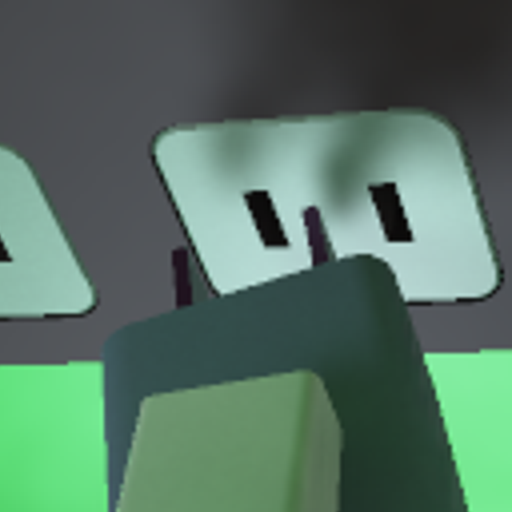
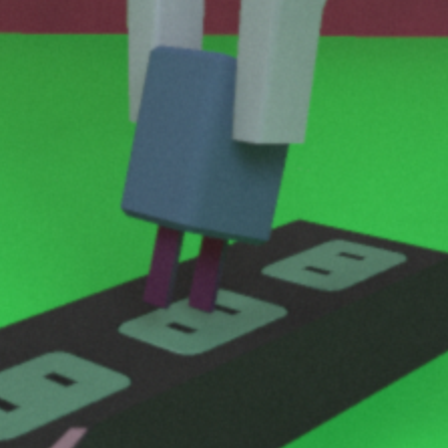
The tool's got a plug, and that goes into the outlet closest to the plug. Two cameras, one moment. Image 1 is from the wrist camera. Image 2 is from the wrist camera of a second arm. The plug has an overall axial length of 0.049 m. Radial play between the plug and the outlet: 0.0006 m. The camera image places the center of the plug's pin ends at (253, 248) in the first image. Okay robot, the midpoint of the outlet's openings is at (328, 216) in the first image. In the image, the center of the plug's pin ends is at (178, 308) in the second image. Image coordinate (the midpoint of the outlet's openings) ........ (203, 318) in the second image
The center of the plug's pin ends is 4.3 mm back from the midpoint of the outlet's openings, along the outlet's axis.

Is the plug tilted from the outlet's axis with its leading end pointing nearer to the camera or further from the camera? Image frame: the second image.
Nearer

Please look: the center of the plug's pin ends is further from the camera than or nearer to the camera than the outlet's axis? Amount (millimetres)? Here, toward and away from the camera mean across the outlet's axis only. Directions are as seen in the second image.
Nearer, 4.1 mm

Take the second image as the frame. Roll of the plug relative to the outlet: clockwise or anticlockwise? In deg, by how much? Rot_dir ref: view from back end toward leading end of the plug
0 degrees

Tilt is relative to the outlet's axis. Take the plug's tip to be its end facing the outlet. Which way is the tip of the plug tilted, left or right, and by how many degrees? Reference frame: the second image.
Left, 17 degrees

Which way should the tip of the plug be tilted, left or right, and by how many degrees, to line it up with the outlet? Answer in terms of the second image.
Right, 17 degrees
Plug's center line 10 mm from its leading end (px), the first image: (265, 319)
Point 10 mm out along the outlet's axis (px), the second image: (199, 273)
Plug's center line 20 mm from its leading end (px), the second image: (198, 211)
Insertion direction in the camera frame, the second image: [0.02, 0.90, 0.44]
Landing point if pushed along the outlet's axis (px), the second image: (180, 327)
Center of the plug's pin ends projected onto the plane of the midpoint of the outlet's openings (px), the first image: (265, 218)

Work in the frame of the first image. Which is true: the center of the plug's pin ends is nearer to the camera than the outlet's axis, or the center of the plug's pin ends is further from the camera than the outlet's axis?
Further

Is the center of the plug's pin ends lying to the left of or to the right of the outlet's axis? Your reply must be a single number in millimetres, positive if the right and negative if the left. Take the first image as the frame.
-5.6
